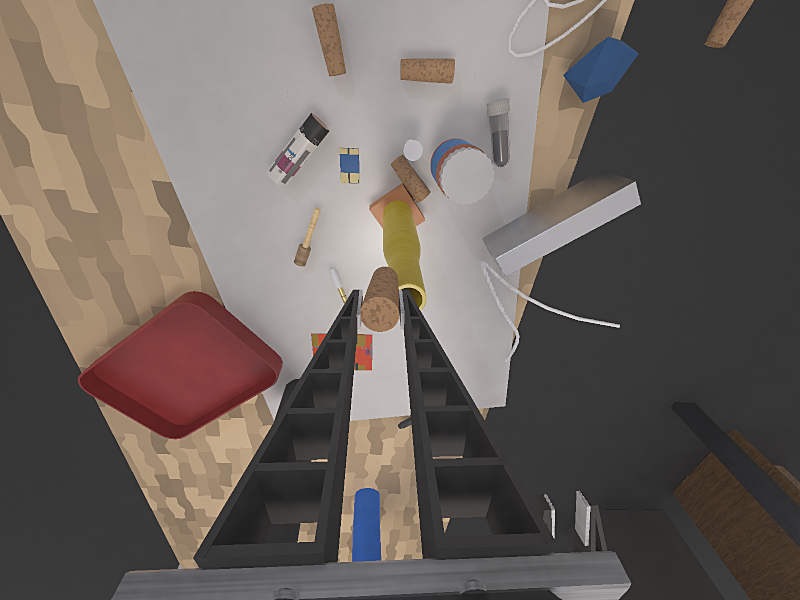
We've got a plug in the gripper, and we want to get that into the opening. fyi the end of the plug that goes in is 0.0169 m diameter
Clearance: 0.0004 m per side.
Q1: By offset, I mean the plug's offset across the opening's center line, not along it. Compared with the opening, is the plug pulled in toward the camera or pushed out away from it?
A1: Pulled in

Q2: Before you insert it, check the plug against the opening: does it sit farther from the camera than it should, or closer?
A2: Closer

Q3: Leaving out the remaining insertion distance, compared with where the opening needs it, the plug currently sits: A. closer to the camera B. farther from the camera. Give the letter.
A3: A

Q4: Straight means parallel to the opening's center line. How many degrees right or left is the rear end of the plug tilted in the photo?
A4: 3° left.

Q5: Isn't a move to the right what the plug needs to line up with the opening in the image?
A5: Yes

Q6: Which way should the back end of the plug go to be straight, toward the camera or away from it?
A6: Away from the camera, by 7°.

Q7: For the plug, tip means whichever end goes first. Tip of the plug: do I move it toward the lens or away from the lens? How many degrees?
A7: Toward the lens, 7°
